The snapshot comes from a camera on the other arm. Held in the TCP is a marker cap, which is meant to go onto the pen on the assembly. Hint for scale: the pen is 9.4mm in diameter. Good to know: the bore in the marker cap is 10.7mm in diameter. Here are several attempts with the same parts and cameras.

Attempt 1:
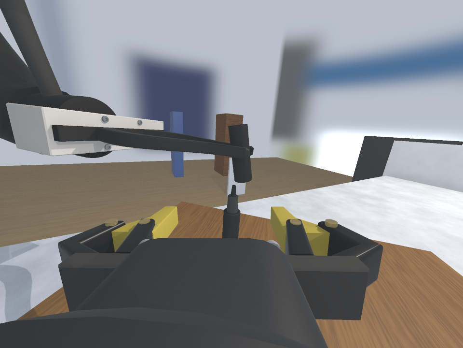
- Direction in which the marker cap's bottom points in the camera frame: [0.12, 0.95, 0.29]
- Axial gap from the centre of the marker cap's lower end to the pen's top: 6.0 mm

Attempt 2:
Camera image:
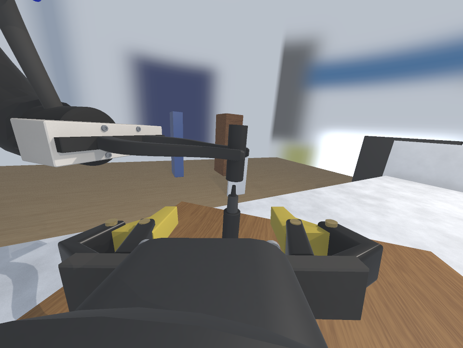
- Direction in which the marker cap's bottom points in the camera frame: [-0.07, 0.96, 0.27]
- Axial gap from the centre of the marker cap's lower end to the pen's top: 5.1 mm

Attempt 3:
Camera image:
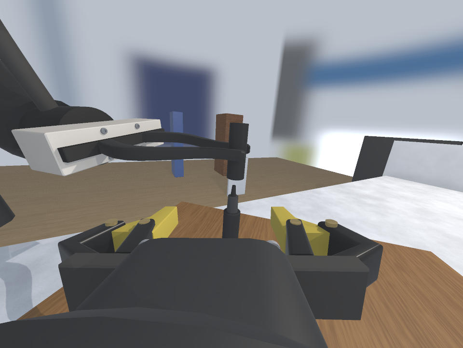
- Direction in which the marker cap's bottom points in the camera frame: [-0.07, 0.96, 0.27]
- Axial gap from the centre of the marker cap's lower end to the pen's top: 6.5 mm
